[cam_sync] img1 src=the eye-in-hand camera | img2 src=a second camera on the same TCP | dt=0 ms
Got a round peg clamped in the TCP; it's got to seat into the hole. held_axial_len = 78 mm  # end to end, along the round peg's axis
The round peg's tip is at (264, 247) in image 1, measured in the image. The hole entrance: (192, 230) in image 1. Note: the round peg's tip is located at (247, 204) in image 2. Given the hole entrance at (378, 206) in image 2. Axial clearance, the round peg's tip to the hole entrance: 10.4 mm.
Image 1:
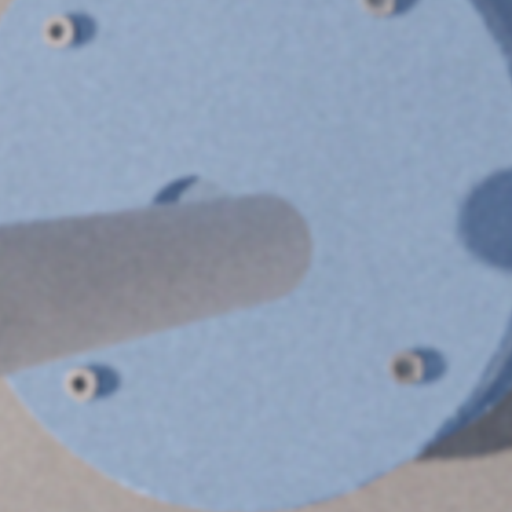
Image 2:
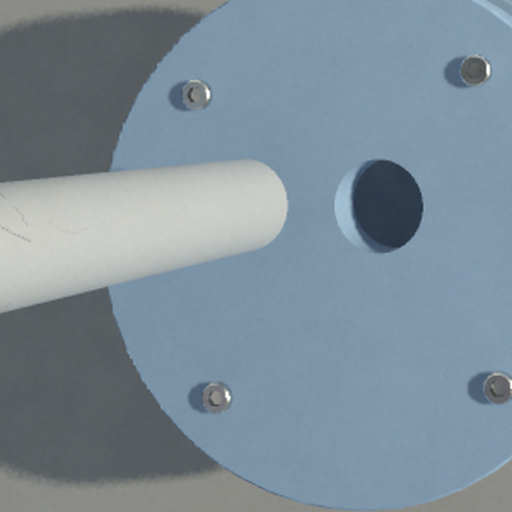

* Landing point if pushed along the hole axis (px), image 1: (304, 239)
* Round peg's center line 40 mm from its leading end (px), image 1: (56, 288)
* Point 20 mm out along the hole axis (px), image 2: (317, 220)
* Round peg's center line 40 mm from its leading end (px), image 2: (66, 235)
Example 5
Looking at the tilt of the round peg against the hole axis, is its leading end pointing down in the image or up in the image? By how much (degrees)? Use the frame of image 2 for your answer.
0°
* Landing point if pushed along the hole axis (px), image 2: (282, 198)
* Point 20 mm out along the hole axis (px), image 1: (101, 243)
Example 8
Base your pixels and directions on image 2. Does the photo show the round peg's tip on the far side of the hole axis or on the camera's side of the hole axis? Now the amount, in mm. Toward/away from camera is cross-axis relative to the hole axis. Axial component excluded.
Far side, 13.4 mm
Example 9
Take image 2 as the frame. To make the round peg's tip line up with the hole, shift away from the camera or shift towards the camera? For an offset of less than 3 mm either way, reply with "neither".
Towards
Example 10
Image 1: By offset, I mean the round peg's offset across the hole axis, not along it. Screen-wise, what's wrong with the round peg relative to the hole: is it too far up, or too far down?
It's too far down on the screen.
